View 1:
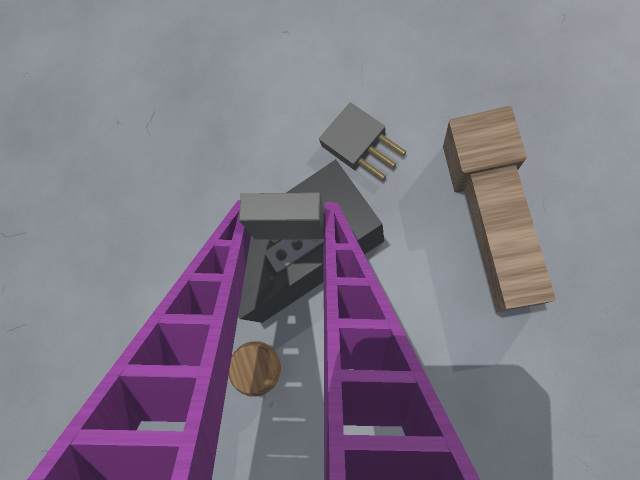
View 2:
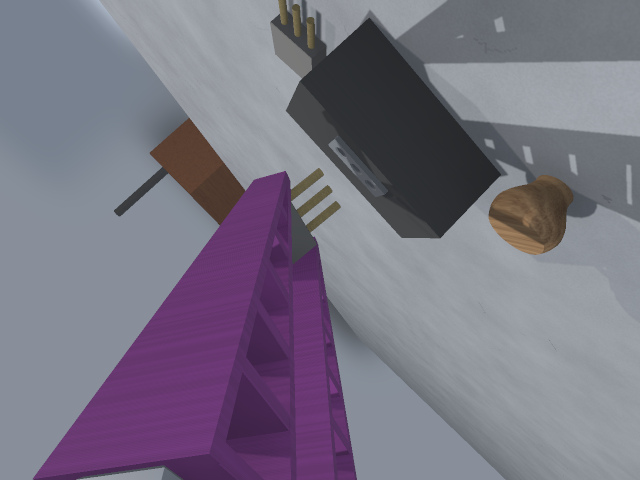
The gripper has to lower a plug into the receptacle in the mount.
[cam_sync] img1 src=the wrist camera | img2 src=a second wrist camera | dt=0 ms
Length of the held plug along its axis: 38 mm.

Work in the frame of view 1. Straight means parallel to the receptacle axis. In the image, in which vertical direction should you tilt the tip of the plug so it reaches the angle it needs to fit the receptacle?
Up

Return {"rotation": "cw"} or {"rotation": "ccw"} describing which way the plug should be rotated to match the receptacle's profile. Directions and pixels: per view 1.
{"rotation": "ccw"}

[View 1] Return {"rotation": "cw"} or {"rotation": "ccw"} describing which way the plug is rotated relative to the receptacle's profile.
{"rotation": "cw"}

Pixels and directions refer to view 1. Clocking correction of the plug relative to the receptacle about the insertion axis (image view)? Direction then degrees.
CCW 33 deg

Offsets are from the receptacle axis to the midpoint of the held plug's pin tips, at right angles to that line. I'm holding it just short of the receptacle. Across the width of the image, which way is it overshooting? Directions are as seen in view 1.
To the right.

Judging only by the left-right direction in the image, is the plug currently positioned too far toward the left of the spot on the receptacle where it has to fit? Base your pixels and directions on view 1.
No

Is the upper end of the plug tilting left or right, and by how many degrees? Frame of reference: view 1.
Right, 5 degrees
